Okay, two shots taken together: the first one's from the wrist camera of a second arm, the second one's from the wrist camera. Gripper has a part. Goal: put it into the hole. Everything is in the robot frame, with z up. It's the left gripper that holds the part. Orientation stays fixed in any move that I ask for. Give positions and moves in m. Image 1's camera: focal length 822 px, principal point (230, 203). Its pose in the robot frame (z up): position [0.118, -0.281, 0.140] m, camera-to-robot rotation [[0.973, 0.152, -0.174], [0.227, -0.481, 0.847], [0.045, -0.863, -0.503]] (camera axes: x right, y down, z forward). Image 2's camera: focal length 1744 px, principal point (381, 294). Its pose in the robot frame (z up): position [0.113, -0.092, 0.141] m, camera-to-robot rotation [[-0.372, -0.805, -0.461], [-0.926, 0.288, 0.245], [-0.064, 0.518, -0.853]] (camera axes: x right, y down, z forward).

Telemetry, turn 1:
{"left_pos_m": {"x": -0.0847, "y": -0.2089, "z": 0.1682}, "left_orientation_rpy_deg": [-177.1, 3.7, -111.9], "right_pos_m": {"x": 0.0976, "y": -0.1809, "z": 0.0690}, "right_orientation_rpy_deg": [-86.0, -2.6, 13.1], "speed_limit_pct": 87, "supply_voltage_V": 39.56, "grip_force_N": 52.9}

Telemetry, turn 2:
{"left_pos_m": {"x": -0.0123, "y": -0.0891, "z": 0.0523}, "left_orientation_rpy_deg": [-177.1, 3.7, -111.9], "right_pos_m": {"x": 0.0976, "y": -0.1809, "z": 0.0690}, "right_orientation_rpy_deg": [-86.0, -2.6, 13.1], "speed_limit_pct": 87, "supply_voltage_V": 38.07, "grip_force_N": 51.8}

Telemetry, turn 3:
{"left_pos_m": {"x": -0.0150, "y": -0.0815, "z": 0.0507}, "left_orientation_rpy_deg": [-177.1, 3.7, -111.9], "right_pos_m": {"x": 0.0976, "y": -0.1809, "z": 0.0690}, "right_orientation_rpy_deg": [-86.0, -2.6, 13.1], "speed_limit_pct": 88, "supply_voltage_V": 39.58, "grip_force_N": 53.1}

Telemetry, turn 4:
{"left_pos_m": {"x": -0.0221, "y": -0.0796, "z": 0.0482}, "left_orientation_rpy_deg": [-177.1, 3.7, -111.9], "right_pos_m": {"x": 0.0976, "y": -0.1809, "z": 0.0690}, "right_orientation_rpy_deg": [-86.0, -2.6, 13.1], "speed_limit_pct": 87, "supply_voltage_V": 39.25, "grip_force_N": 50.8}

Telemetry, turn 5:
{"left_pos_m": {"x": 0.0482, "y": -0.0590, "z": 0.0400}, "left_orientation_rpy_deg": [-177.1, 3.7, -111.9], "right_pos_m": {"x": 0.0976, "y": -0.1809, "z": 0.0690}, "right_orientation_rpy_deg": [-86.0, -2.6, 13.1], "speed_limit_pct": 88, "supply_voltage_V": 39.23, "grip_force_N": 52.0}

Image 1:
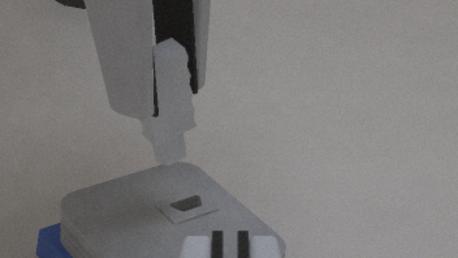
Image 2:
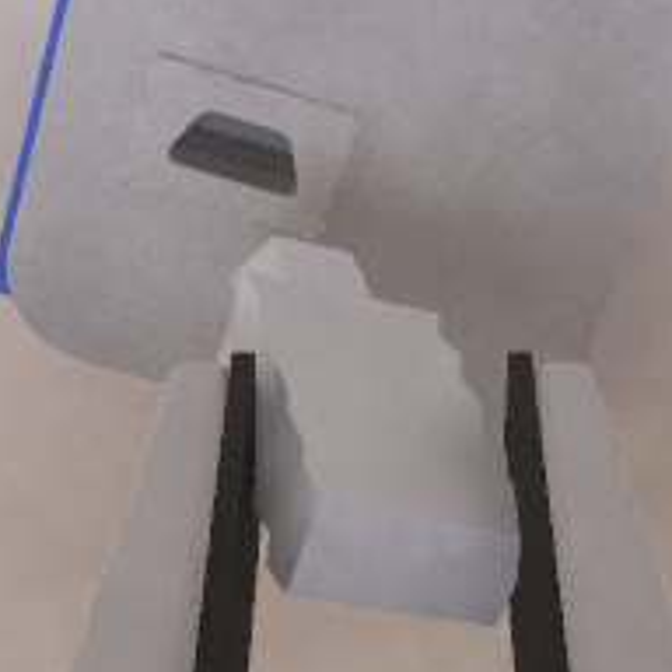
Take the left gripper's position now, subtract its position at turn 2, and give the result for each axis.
{"x": 0.0605, "y": 0.0301, "z": -0.0123}

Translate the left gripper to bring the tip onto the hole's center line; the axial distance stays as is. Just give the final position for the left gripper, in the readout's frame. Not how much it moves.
{"x": 0.0532, "y": -0.0529, "z": 0.0400}

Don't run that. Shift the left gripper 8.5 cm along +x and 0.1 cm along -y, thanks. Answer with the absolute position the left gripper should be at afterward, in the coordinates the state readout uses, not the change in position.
{"x": 0.1332, "y": -0.0600, "z": 0.0400}
